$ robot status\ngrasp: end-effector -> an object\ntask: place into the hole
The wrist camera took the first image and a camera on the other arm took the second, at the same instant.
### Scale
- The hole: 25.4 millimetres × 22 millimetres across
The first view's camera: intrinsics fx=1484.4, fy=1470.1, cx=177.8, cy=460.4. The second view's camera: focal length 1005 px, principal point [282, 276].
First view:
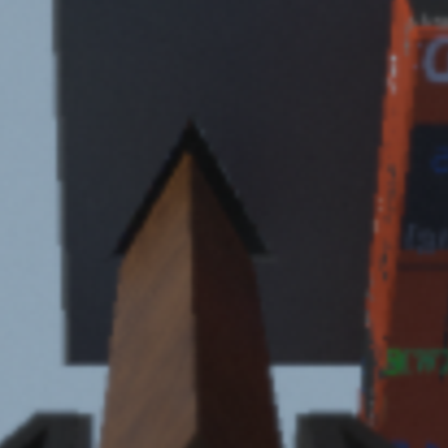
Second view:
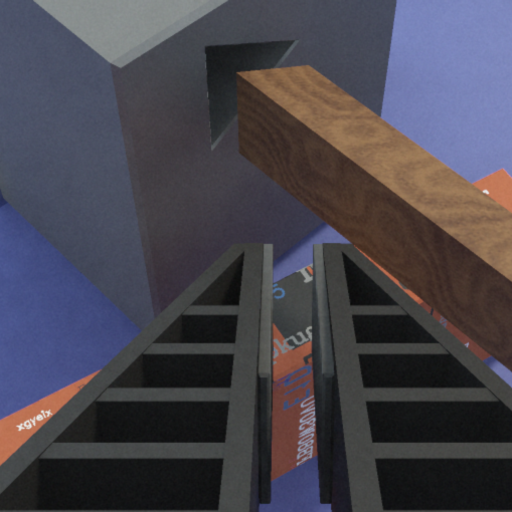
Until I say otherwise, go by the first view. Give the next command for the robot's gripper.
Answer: It's lined up and straight, so push it straight in.
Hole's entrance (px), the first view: [192, 212]
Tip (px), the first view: [187, 227]
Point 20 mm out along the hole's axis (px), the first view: [193, 248]
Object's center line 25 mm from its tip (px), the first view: [188, 275]
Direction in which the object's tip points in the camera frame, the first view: [0.00, -0.41, 0.91]
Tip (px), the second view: [262, 97]
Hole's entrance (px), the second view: [240, 80]
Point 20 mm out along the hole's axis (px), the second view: [318, 140]
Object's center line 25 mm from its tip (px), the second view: [364, 175]
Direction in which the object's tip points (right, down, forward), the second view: [-0.70, -0.60, 0.39]
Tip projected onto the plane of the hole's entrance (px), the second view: [237, 79]
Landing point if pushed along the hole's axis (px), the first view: [187, 216]
